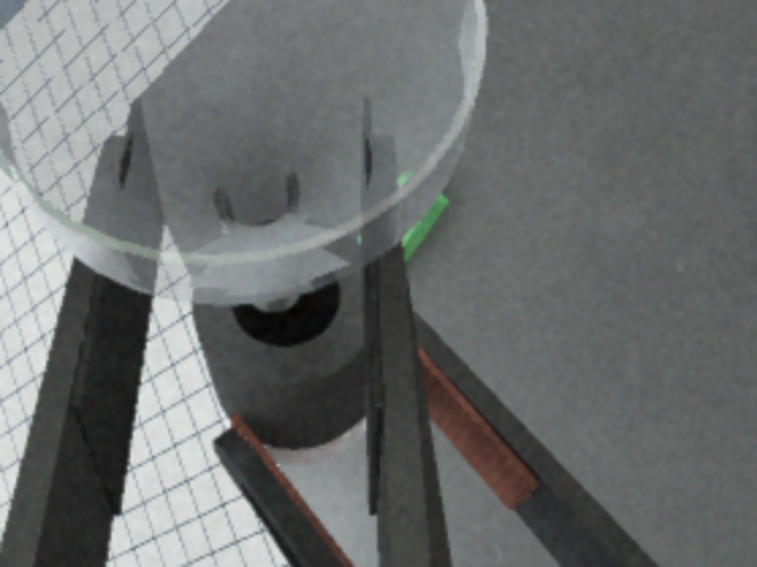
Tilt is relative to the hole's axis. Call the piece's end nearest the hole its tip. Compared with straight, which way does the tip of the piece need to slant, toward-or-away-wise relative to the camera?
Toward the camera

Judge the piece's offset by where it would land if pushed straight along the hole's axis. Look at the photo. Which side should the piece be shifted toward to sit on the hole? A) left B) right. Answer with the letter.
B

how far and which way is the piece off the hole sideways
1.5 mm left

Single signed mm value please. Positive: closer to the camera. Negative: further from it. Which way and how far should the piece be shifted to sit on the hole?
1.7

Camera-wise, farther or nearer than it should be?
Farther
